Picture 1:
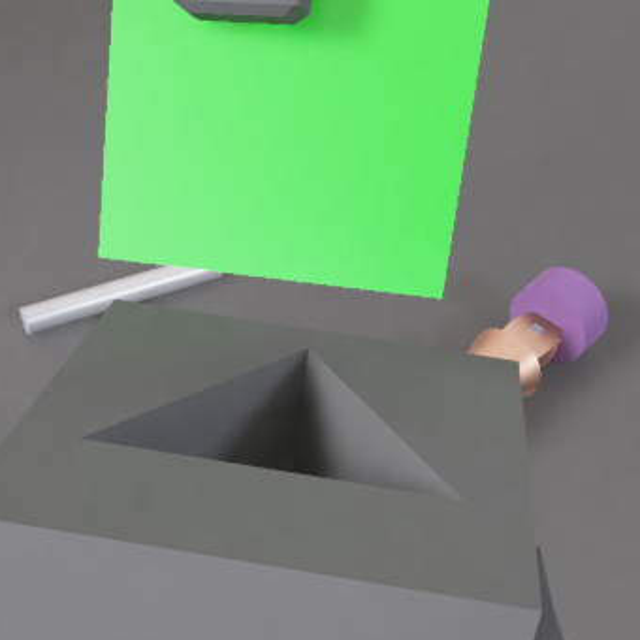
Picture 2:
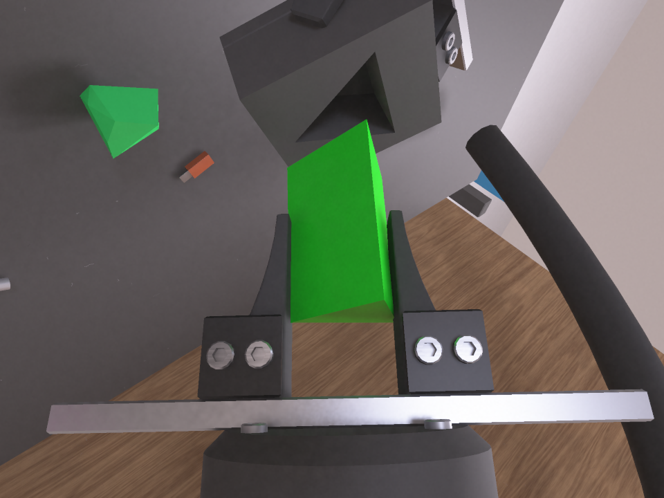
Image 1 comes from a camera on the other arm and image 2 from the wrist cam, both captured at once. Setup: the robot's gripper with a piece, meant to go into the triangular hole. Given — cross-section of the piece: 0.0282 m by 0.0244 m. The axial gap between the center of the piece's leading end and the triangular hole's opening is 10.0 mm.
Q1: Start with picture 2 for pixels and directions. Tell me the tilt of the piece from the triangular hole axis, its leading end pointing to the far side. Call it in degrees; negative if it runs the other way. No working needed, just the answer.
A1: -1
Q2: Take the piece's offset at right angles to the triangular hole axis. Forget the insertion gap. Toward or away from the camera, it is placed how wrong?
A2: Too far away from the camera
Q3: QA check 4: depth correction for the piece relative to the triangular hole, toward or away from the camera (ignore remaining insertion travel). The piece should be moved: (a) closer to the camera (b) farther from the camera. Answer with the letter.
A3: a
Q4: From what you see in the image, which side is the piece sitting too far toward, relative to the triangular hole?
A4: The left
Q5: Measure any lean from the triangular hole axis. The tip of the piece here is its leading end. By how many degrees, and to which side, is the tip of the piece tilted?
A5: 17° to the right
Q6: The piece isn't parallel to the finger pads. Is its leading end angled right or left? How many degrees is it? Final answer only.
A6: left, 2 degrees
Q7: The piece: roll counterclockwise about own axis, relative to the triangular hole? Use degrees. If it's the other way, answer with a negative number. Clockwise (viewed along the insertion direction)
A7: -3
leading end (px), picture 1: (281, 277)
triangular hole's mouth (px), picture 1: (284, 422)
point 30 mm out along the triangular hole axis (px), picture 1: (332, 33)
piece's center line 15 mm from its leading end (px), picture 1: (302, 86)
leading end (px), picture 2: (344, 157)
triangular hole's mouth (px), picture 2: (355, 112)
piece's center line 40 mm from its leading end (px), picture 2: (355, 304)
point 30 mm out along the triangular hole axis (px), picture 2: (398, 201)
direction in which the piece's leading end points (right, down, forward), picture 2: [-0.05, -0.94, 0.35]
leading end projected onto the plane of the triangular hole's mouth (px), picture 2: (332, 130)
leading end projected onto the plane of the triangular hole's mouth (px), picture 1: (269, 386)
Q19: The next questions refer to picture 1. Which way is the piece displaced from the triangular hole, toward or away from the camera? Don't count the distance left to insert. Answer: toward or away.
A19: away
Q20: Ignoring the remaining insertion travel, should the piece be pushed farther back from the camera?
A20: No.
